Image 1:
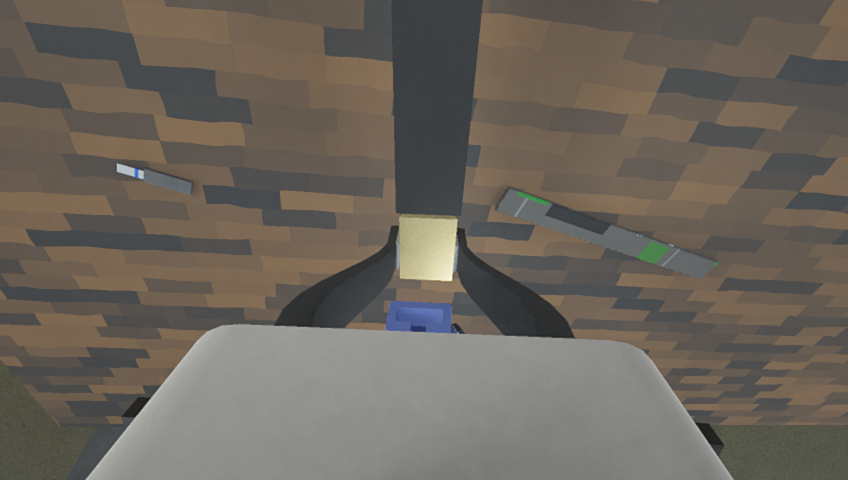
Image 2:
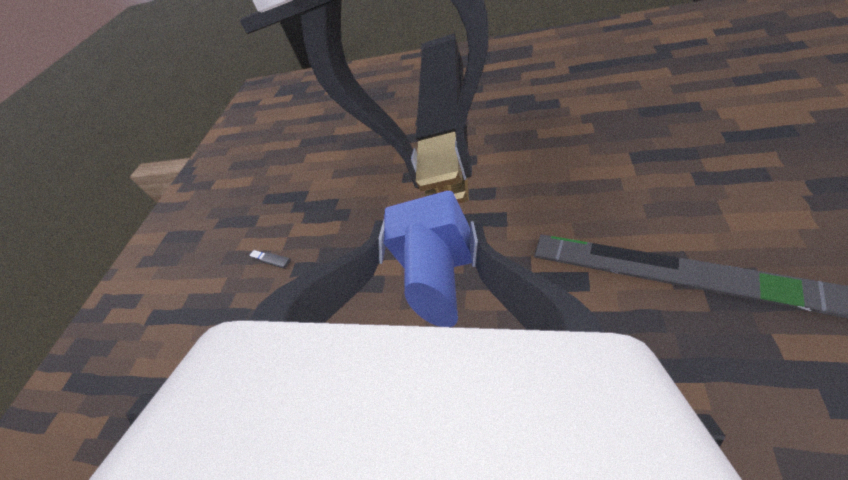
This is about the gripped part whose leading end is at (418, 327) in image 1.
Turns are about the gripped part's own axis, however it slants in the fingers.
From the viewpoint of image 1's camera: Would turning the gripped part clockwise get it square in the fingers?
no
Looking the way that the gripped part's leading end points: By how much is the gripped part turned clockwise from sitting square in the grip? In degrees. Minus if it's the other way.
-21
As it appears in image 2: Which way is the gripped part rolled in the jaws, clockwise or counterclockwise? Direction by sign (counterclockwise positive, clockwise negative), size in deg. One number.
21
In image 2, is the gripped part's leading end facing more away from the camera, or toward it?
away
